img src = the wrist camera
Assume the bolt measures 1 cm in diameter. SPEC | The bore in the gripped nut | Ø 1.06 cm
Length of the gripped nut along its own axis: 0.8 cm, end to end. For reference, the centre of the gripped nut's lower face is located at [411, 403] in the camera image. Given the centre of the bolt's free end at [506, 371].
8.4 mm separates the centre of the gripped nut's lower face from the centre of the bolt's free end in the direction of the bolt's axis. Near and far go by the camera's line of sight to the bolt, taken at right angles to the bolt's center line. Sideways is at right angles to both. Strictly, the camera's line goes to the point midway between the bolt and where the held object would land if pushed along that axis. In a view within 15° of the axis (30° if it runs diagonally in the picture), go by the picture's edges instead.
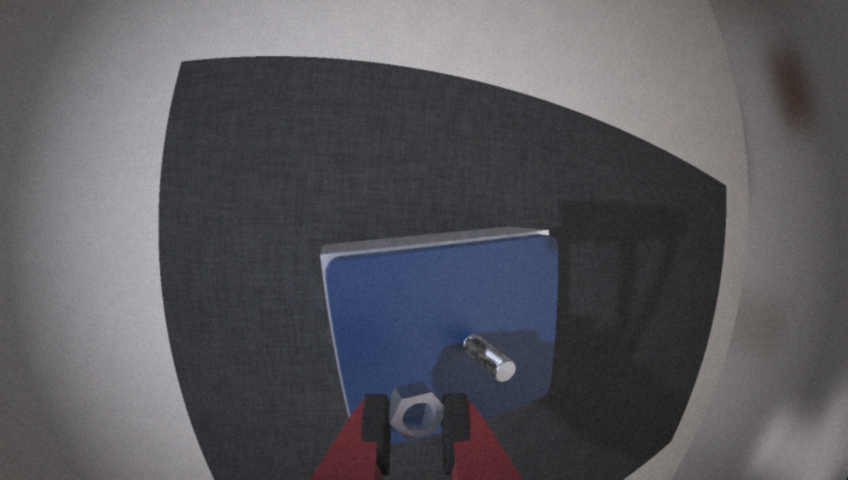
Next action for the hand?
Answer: Swing the gripped nut's back end 3 degrees to the left and 3 degrees further from the camera, pivoting on its leading end. Move the gripped nut 33.8 mm to the right and 23.3 mm further from the camera. Then guide it straight on.
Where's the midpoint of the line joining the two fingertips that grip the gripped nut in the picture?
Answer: [415, 405]
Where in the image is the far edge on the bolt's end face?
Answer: [510, 378]
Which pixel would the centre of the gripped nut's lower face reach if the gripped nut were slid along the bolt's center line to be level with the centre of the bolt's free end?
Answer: [405, 390]
